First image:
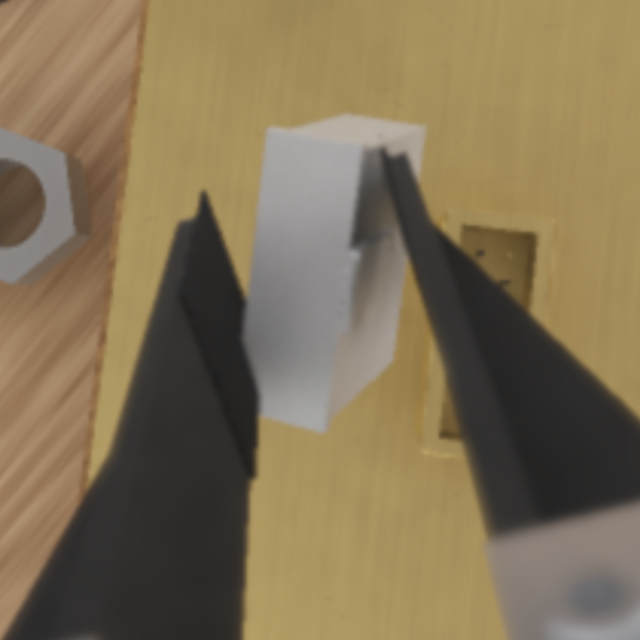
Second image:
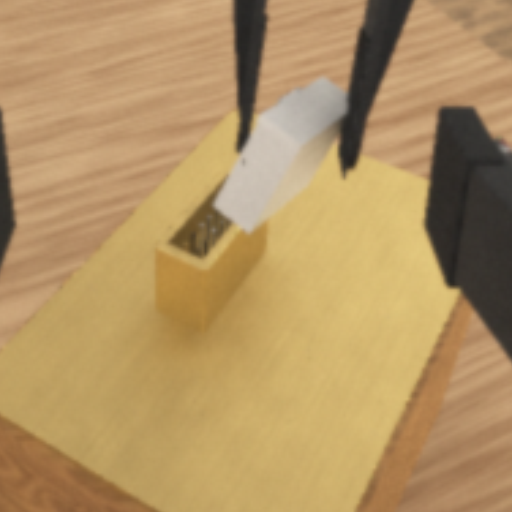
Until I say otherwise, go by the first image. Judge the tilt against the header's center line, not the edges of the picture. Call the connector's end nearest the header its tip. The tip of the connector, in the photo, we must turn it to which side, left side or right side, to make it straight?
left

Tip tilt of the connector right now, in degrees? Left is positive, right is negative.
-17°

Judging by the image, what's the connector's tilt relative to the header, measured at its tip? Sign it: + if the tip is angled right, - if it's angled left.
17°

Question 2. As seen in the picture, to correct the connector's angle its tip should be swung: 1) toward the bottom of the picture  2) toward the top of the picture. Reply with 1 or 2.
1

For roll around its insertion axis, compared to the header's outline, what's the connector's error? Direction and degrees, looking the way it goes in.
Clockwise 4°

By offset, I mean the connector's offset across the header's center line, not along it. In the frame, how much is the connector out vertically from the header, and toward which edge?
14 mm, toward the top edge

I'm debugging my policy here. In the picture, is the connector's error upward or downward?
Upward

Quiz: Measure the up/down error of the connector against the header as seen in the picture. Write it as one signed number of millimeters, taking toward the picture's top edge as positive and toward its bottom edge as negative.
+14 mm

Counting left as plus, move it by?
-18 mm

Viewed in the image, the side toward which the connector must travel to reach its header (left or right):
Right

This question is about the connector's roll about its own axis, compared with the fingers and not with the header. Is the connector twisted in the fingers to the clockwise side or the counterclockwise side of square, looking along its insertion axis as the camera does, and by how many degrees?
the clockwise side, 26 degrees
